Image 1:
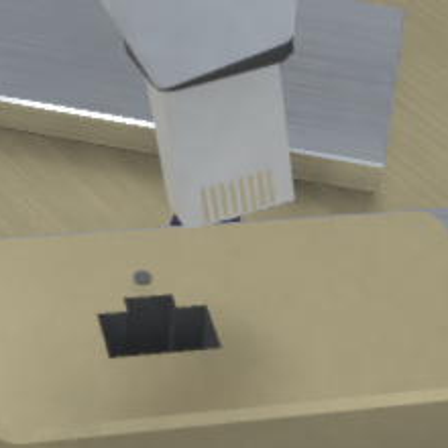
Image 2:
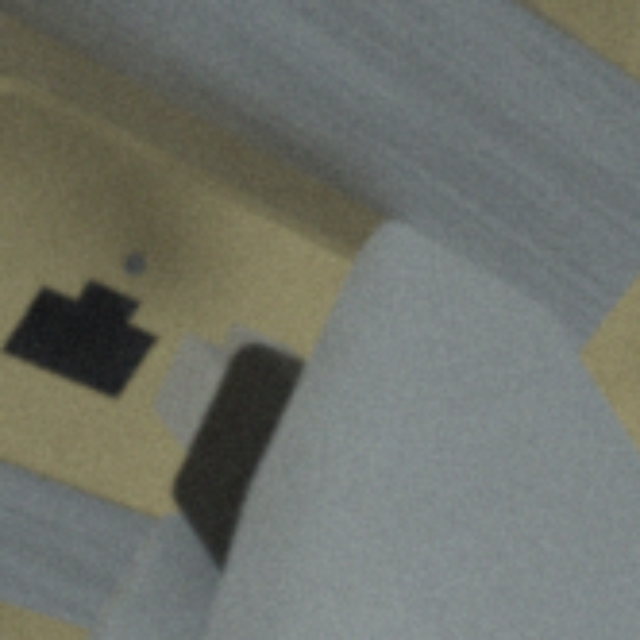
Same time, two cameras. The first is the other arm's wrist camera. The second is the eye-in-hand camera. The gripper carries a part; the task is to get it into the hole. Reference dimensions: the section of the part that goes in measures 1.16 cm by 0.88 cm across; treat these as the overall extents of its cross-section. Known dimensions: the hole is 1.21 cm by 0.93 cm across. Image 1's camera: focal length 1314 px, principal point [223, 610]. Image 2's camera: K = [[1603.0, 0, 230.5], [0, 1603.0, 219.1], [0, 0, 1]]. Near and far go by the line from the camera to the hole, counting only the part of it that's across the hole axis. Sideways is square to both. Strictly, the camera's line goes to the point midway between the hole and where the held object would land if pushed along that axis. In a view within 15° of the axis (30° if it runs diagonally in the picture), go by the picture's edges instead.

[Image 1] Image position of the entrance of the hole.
[159, 330]

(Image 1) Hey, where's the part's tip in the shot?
[231, 204]

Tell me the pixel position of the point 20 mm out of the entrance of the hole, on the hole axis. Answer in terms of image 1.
[171, 165]

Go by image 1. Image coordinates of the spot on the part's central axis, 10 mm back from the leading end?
[216, 108]

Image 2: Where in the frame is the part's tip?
[231, 394]

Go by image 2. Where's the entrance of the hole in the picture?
[80, 344]

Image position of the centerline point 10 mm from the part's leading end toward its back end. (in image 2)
[265, 430]

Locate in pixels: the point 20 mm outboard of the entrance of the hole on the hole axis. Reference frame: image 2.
[140, 480]

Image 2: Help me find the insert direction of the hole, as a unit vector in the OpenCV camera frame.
[-0.30, -0.44, 0.85]

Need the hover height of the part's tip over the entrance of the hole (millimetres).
11 mm

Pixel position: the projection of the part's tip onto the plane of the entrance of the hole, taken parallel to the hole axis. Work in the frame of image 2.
[193, 325]

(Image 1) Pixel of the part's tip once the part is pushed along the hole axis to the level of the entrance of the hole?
[220, 290]

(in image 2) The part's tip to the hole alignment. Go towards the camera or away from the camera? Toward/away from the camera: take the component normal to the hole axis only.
Towards

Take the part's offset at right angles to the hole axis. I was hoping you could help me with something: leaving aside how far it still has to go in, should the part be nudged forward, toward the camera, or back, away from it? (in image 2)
forward

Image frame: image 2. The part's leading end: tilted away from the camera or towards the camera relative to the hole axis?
Away

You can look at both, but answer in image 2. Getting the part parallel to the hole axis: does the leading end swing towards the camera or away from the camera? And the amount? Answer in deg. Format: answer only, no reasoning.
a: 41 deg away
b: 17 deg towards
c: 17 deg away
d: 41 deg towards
b

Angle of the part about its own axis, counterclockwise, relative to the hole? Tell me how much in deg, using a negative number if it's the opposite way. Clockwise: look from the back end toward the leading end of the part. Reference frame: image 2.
4

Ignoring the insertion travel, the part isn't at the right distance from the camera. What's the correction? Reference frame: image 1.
Bring it closer to the camera.

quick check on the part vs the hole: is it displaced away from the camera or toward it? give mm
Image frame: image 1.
away from the camera, 8 mm
